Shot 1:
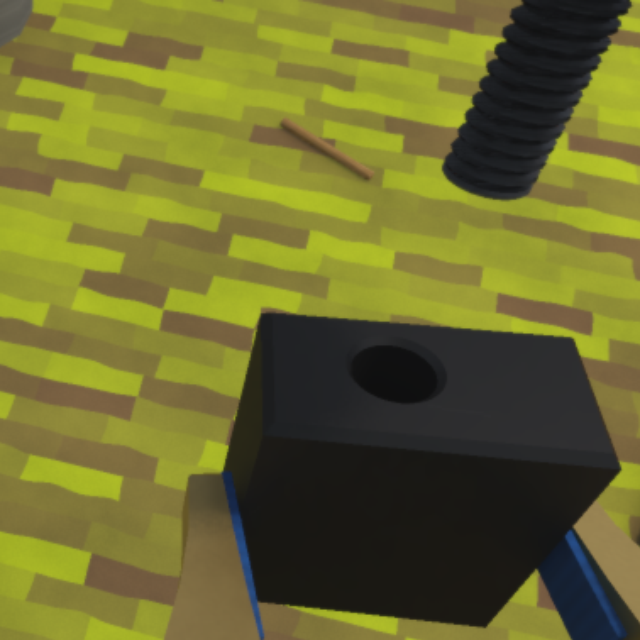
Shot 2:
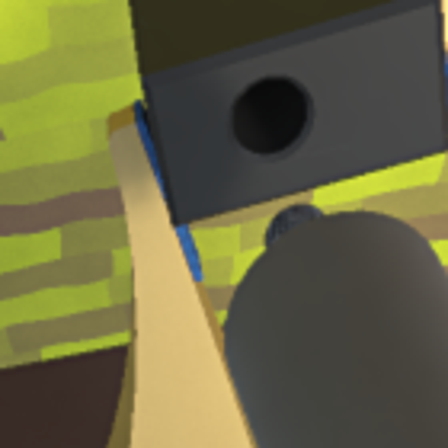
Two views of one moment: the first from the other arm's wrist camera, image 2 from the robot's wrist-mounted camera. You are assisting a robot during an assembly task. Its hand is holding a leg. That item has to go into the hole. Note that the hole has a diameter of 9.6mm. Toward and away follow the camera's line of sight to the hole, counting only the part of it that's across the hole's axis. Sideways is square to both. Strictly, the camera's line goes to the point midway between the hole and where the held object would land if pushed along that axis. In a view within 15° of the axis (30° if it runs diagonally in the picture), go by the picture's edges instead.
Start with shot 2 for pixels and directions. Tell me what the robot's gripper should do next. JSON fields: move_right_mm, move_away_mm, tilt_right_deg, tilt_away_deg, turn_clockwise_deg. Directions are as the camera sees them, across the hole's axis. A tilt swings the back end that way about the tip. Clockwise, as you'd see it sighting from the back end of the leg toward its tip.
{"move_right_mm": 0.2, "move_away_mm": -1.4, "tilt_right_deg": -5, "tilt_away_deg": 5, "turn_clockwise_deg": 0}
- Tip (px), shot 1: (484, 179)
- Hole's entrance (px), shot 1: (396, 368)
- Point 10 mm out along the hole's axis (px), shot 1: (427, 296)
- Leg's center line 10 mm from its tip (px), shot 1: (545, 57)
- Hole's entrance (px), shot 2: (270, 120)
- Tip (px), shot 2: (296, 235)
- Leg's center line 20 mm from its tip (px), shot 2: (332, 317)
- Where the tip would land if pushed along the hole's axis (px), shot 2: (271, 131)
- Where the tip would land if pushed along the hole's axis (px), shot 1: (396, 377)
